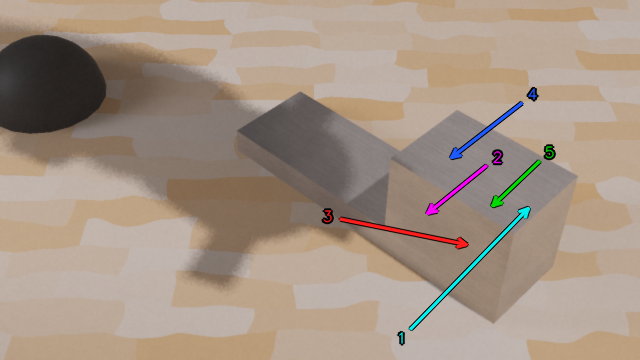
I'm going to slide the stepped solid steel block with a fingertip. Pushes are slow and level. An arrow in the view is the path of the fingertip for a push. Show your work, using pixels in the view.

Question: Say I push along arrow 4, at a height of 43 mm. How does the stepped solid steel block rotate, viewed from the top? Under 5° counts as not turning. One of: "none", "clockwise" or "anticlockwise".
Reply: Center of mass: [434, 199]
Path: [521, 103] to [451, 157]
The line of the push goes through the center of mass.
That leaves almost no lever to turn it.
Answer: none
